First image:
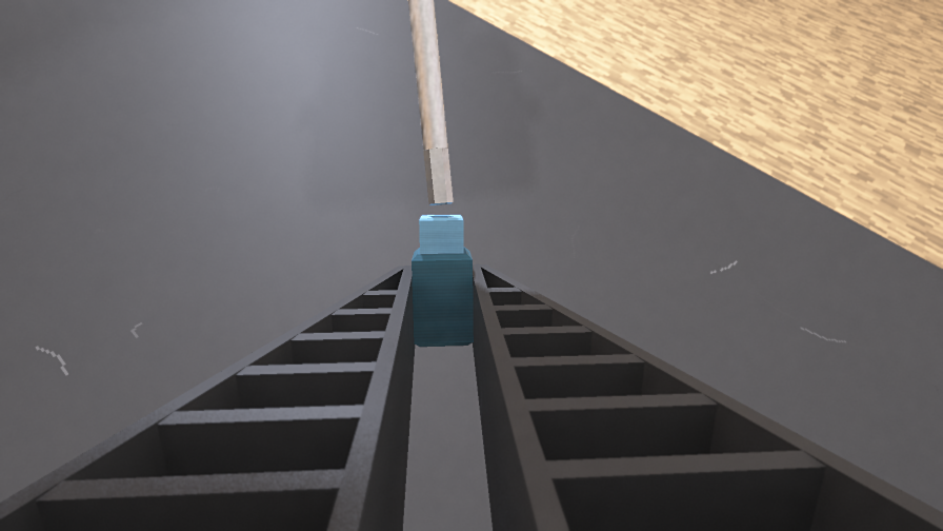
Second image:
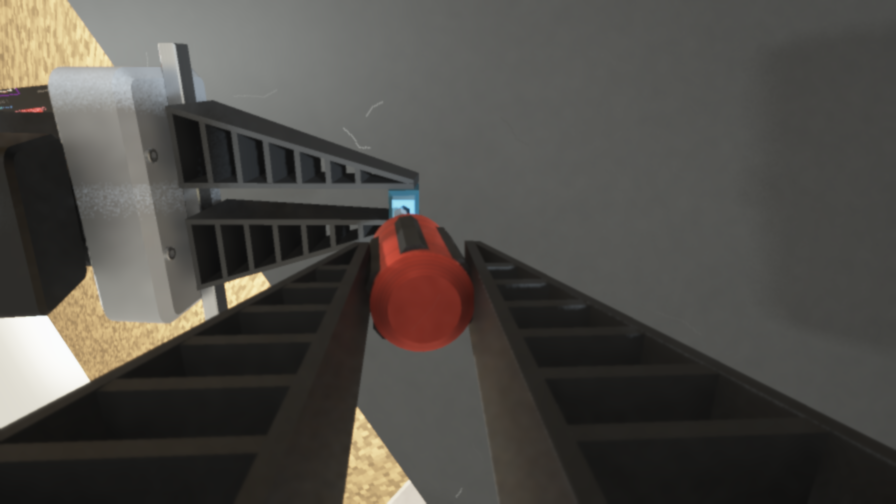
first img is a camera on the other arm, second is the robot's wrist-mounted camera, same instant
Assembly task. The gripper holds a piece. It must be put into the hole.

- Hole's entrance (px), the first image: (441, 216)
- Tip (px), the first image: (441, 204)
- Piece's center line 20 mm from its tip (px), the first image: (430, 93)
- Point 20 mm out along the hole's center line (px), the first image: (438, 105)
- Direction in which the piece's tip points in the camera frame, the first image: [0.09, 0.99, 0.11]
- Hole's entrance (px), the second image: (403, 212)
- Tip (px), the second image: (400, 214)
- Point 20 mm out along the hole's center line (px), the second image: (402, 230)
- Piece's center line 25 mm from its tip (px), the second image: (404, 231)
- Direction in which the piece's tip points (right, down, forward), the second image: [-0.14, -0.26, 0.95]
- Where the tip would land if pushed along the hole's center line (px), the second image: (400, 212)
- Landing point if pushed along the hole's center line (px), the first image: (441, 217)

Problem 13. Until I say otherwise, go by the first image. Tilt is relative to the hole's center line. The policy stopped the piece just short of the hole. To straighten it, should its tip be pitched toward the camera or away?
Its tip should be pitched away from the camera.

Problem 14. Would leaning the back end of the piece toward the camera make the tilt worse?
No

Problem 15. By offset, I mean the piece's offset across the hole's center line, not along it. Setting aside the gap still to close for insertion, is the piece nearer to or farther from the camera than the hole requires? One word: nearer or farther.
nearer

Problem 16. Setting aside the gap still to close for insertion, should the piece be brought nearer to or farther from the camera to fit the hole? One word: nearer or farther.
farther

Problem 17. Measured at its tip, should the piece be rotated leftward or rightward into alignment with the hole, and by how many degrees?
Leftward, 4°

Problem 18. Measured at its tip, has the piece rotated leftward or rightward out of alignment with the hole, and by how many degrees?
Rightward, 4°

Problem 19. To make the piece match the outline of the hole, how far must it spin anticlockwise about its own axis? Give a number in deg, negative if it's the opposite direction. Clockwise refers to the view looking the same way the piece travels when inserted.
0
